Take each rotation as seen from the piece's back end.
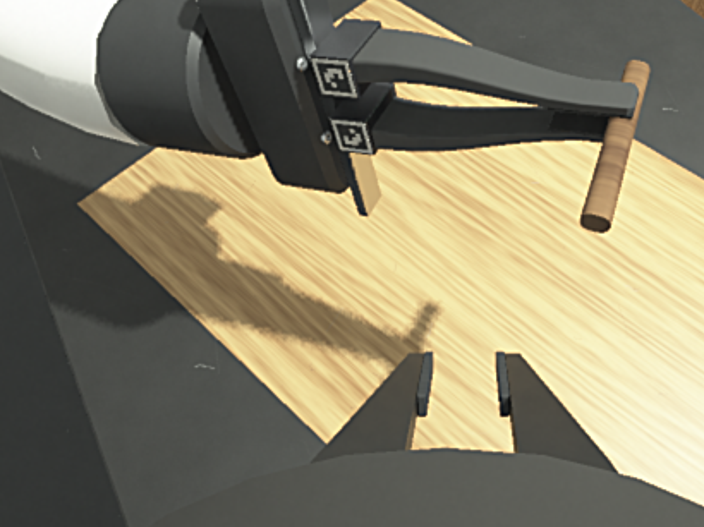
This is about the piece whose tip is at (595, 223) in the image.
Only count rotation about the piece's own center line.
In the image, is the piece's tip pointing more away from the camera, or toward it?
Toward
